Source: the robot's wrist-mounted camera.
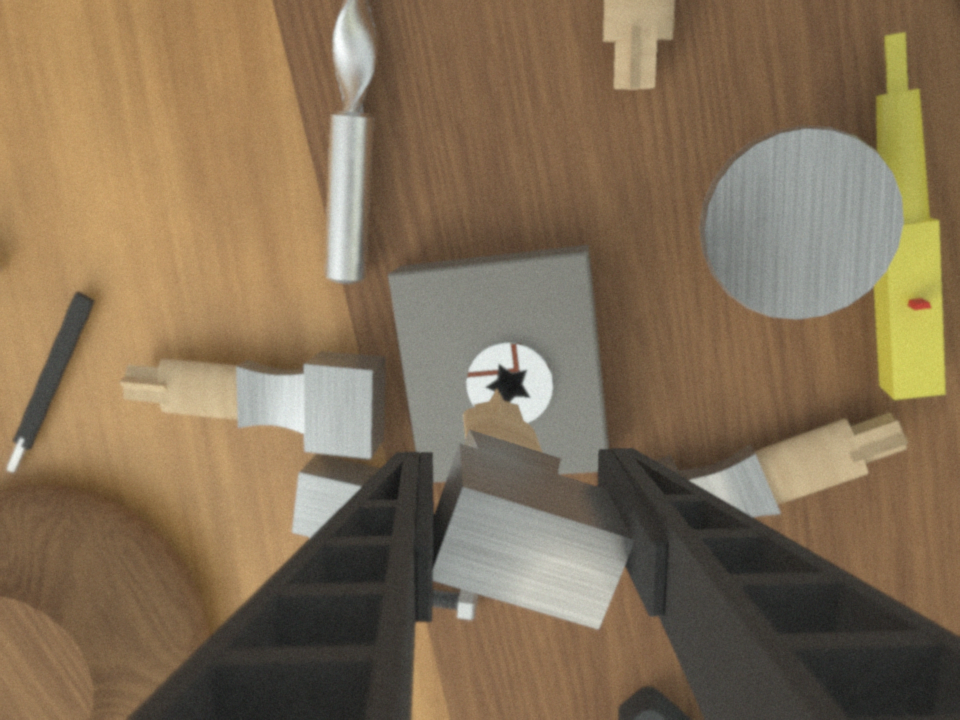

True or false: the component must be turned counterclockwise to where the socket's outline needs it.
True

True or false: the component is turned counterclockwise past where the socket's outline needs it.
False

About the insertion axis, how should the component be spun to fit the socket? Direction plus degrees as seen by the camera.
CCW 27°

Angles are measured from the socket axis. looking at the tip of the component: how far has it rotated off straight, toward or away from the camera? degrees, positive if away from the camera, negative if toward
+7°

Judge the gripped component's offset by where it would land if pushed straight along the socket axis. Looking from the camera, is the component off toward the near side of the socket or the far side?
Near side

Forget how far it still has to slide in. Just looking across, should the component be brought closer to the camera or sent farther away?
farther away

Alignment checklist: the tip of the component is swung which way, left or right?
left

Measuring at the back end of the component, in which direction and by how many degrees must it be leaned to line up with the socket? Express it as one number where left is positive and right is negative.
+10°

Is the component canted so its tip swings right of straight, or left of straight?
Left
